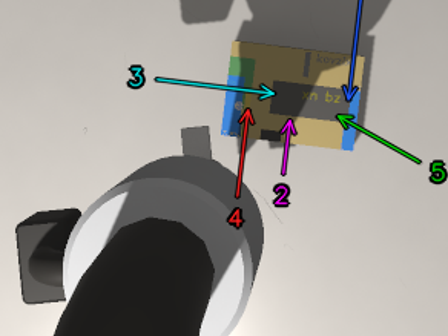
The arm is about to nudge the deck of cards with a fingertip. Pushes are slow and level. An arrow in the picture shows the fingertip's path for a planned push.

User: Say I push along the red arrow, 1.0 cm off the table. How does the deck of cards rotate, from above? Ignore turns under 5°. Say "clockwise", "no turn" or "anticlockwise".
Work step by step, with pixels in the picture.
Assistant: The push goes from [237, 196] to [248, 110].
In the picture, it goes mostly up.
The center of mass is at [293, 94].
The push's line passes left of the center of mass.
Pushing up, left of the center of mass, turns it clockwise.
Answer: clockwise
